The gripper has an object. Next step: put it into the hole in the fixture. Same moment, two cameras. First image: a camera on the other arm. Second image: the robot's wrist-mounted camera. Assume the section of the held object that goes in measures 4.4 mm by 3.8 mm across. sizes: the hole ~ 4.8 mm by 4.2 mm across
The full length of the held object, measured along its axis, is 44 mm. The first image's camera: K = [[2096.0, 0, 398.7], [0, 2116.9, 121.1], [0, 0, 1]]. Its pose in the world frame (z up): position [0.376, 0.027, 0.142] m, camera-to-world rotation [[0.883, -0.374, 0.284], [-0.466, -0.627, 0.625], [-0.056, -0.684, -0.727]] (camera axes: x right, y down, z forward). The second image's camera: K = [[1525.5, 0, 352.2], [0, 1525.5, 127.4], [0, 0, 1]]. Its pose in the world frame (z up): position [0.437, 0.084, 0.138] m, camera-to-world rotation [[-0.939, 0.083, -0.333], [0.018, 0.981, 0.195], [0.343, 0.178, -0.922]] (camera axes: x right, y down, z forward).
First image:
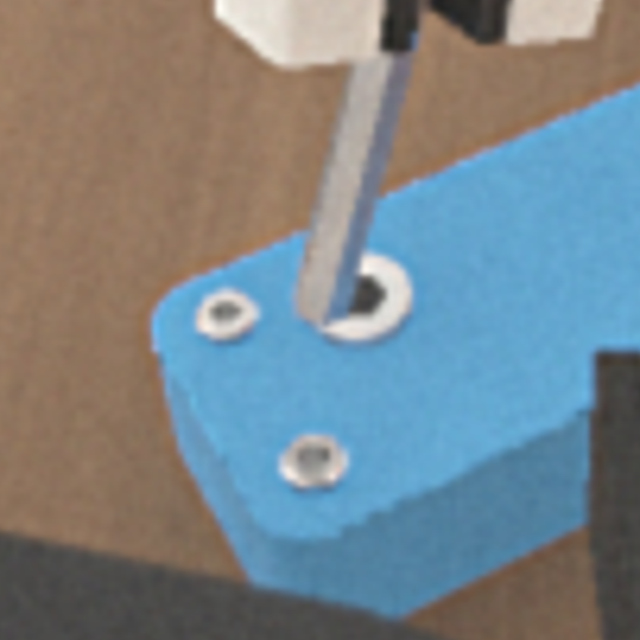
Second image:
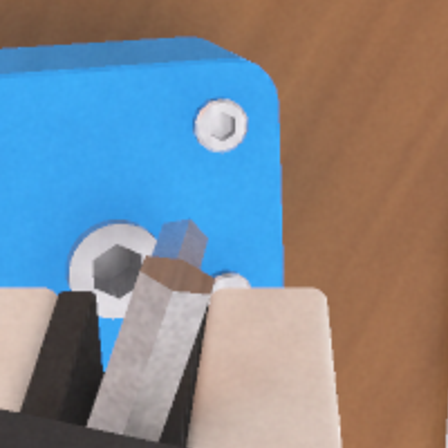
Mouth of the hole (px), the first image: (357,295)
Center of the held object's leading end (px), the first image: (319,310)
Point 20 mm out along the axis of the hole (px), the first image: (337,113)
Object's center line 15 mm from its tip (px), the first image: (361,141)
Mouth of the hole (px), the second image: (118,271)
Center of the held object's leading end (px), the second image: (182,241)
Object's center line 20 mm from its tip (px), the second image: (149,344)
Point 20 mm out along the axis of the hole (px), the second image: (174,345)
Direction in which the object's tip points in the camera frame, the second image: [0.01, -0.28, 0.96]
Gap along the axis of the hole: 4.6 mm
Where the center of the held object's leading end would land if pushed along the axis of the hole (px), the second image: (168,228)
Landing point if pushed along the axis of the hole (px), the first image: (324,348)
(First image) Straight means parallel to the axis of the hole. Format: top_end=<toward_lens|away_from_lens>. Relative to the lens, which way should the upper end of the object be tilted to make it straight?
top_end=toward_lens
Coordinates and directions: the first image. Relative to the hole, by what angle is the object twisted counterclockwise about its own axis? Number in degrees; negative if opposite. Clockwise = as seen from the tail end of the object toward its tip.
-20
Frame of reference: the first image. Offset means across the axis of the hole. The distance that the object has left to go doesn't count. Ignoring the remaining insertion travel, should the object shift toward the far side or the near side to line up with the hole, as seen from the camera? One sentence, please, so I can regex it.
It should shift toward the far side.
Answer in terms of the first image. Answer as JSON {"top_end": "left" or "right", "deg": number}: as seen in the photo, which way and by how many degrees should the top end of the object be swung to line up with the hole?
{"top_end": "left", "deg": 17}
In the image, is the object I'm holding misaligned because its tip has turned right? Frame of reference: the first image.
No
